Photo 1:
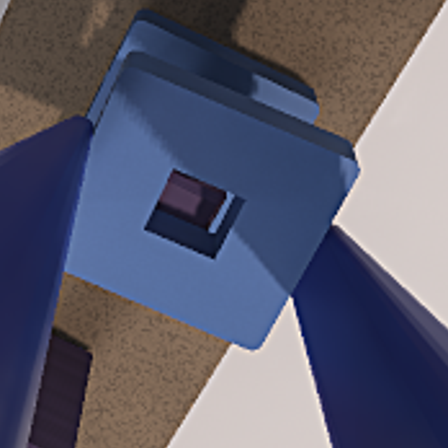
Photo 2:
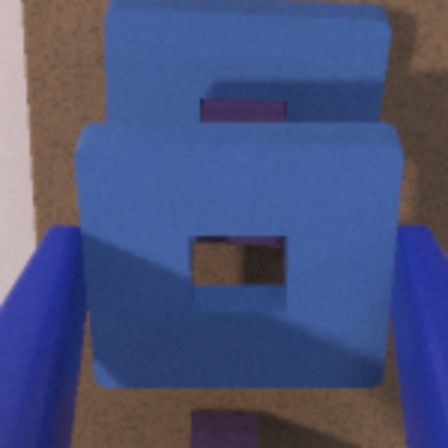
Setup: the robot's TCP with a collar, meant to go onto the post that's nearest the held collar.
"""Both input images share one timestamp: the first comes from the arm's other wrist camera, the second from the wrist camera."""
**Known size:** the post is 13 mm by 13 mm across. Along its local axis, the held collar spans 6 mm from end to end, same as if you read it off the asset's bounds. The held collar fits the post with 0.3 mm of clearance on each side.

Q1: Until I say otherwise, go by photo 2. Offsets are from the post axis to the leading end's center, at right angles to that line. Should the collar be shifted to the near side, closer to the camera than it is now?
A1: Yes

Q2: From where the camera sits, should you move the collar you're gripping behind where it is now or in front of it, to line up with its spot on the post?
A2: In front

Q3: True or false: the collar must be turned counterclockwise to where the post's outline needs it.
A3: False

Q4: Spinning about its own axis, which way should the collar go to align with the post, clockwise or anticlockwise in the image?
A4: It should go clockwise.

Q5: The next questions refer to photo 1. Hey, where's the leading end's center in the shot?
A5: (195, 190)

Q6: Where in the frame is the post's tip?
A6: (180, 214)

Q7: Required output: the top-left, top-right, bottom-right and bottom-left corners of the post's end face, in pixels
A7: (167, 180), (217, 205), (193, 247), (143, 223)

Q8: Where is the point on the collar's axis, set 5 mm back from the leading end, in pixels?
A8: (194, 210)

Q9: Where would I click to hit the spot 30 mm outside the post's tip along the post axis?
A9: (168, 371)

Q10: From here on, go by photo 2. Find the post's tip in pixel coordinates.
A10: (242, 214)

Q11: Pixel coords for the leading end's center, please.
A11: (238, 249)

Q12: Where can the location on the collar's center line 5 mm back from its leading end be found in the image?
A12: (238, 271)

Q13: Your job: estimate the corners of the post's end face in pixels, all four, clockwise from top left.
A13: (207, 182), (280, 185), (275, 244), (204, 241)

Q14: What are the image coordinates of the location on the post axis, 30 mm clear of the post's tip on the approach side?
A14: (242, 365)

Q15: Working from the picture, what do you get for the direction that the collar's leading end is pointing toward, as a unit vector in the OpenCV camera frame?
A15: [0.00, -0.49, 0.87]

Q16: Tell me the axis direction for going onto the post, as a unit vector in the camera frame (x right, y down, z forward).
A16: [0.00, -0.49, 0.87]

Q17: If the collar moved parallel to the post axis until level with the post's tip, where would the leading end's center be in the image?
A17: (238, 247)

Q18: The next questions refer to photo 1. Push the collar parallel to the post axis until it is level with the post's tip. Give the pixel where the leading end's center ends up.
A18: (195, 189)
